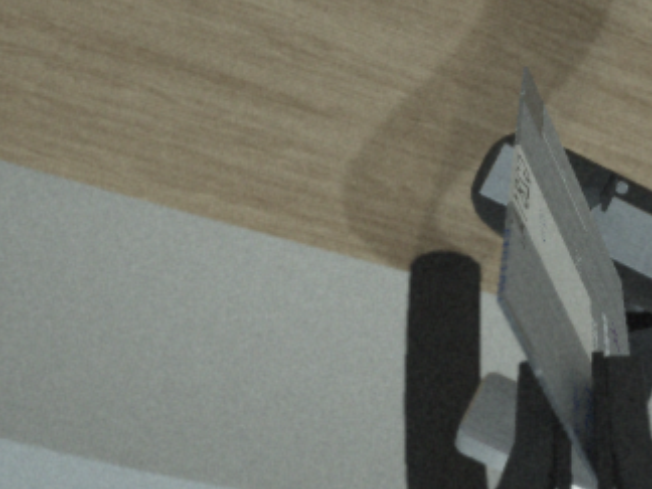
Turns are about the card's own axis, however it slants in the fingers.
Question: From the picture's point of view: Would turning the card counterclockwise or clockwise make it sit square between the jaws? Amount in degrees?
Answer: Clockwise, 20°

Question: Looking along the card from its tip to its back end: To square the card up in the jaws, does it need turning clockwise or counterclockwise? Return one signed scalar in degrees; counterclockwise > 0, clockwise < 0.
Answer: 20

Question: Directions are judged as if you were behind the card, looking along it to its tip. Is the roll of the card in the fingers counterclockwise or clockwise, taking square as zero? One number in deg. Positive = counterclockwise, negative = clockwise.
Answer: 20

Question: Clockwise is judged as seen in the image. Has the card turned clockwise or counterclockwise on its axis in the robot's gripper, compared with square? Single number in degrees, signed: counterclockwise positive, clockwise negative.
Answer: 20
